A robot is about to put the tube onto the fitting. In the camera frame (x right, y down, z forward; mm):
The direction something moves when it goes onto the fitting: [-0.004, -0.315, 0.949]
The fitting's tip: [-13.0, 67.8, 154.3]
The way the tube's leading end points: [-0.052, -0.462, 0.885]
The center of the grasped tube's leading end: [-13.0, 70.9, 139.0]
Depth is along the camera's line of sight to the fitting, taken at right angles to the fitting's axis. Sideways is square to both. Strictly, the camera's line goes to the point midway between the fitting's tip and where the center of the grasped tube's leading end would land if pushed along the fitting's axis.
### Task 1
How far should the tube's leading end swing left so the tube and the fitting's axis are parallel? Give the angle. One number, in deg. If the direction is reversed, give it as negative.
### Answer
-4
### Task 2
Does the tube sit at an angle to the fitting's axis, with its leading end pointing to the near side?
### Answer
Yes
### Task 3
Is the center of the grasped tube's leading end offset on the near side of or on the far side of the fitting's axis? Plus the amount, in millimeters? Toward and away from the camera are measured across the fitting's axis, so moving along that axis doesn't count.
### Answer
Near side, 1.9 mm
